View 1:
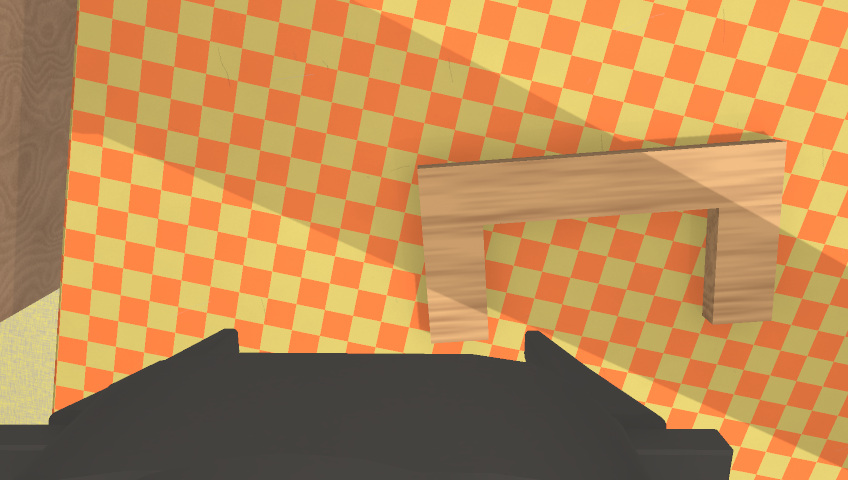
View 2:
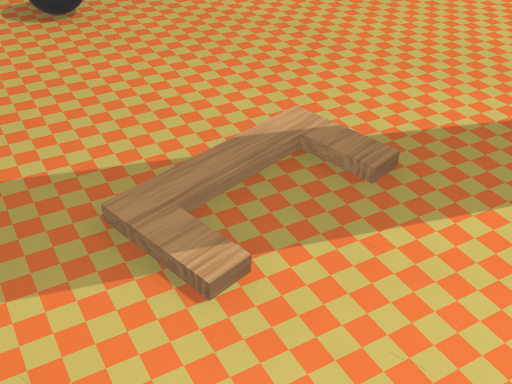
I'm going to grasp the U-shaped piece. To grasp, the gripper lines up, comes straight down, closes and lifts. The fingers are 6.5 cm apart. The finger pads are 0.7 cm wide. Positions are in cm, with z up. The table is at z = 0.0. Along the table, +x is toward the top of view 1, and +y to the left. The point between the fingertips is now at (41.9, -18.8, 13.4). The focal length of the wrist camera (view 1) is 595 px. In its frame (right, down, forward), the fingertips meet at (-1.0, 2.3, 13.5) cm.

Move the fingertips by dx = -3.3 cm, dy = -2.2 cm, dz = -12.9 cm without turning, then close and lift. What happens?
It's held firmly, and lifts cleanly.
